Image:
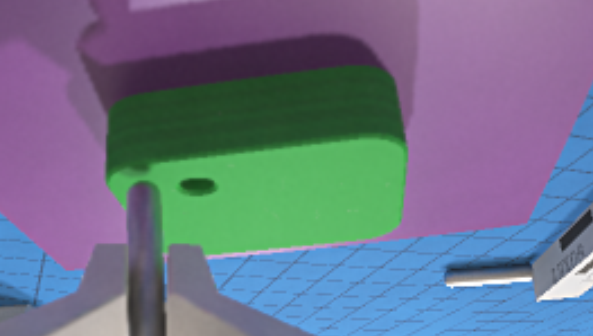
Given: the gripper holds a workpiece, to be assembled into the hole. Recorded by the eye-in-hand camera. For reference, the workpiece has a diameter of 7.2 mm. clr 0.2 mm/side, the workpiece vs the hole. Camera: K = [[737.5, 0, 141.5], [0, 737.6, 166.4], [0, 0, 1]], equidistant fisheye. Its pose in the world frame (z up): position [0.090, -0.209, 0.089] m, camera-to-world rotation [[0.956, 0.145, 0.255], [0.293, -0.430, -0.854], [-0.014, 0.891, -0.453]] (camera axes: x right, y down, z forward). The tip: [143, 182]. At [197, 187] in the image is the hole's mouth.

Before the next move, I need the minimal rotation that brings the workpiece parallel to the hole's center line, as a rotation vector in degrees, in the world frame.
[3, -1, 0]
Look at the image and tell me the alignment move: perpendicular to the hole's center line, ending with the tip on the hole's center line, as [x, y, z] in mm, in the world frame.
[12.6, -1.7, 0.0]
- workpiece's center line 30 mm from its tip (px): [147, 322]
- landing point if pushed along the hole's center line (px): [143, 175]
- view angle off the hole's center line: 65 deg
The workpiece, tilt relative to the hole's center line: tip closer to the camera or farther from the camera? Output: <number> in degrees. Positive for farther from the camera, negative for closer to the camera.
+2
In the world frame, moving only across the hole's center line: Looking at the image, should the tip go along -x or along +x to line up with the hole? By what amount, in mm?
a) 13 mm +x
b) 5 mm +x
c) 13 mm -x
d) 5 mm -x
a
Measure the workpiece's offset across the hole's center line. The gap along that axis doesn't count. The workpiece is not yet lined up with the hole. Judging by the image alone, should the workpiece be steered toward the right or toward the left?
Toward the right
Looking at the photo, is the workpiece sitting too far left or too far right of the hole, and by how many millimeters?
Too far left, 11 mm
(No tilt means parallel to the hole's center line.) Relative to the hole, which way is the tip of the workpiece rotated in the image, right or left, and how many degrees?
Left, 2 degrees
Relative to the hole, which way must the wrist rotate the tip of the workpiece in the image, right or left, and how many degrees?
Right, 2 degrees
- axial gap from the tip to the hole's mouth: 2 mm
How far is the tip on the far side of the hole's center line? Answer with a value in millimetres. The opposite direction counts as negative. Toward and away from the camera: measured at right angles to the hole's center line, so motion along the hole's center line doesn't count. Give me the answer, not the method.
-6
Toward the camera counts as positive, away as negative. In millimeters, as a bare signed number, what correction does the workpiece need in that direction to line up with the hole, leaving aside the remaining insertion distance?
-6
